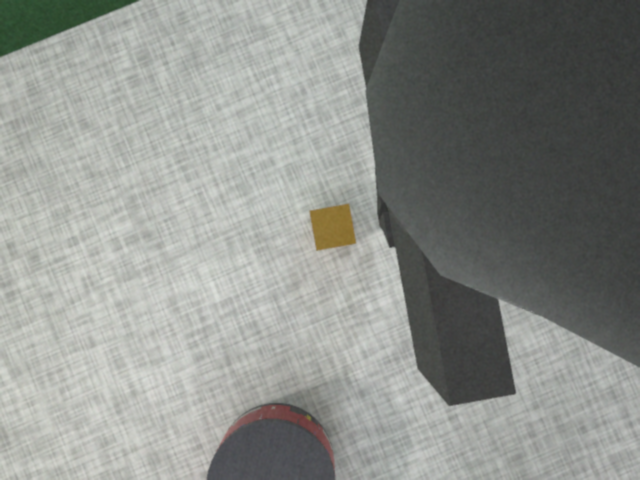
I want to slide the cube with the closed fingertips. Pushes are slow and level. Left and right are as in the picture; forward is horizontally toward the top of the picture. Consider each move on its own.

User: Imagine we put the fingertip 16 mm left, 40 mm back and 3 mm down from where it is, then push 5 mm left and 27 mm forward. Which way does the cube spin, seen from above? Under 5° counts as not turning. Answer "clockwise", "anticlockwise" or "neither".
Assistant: anticlockwise

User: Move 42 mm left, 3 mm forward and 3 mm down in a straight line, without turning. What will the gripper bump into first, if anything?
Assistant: The cube

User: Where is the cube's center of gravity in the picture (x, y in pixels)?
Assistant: (332, 228)

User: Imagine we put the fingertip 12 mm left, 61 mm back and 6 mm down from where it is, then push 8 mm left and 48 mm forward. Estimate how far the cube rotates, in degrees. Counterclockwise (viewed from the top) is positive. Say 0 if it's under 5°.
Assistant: 21

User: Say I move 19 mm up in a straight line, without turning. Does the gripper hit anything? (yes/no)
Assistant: no

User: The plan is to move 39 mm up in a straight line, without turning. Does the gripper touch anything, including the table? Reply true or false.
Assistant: false

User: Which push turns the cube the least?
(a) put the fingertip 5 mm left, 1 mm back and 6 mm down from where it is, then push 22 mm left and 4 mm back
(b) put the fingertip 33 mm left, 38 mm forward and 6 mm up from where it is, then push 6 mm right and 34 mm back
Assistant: (a)

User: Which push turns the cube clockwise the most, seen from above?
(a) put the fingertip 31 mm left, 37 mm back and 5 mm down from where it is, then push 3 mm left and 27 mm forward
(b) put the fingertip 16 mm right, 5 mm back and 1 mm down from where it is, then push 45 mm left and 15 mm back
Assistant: (b)

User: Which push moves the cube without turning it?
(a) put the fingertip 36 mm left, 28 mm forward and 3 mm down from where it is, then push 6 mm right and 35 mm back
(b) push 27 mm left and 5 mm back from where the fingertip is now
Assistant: (b)
